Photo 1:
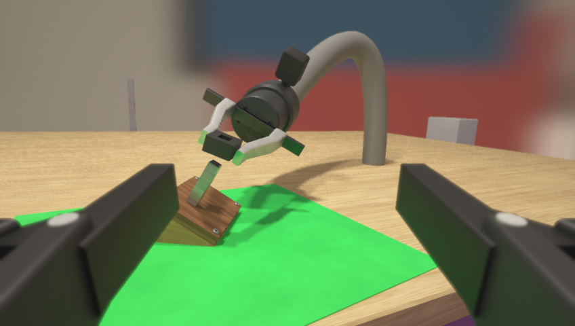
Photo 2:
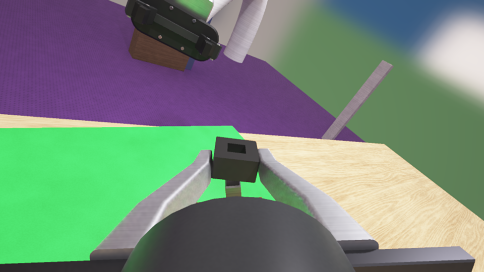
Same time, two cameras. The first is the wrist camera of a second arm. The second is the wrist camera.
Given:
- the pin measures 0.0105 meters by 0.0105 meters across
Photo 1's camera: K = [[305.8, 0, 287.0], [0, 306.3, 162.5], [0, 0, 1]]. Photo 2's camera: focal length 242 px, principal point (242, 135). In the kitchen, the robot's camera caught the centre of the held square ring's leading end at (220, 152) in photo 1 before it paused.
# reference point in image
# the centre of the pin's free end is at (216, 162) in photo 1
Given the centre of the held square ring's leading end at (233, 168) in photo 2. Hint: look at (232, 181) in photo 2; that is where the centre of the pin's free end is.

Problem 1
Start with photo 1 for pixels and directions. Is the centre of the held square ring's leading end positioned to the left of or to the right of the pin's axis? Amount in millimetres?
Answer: left, 1.1 mm
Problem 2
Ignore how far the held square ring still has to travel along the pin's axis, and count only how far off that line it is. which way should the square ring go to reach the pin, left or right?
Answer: right
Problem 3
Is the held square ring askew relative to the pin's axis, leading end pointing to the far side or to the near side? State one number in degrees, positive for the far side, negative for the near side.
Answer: 4
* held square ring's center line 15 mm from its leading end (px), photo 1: (225, 137)
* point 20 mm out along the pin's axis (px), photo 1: (226, 145)
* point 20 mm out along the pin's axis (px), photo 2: (230, 157)
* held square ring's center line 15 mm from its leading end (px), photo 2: (236, 148)
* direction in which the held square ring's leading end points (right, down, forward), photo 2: [-0.15, 0.90, 0.42]
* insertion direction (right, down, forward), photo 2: [0.05, 0.85, 0.53]
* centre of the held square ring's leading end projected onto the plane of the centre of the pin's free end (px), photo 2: (234, 181)
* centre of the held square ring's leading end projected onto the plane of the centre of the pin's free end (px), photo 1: (215, 162)
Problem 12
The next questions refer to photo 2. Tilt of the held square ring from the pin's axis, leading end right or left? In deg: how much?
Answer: left, 12 degrees
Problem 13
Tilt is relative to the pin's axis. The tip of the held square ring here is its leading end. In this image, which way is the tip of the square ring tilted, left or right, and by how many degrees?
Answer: Left, 12 degrees
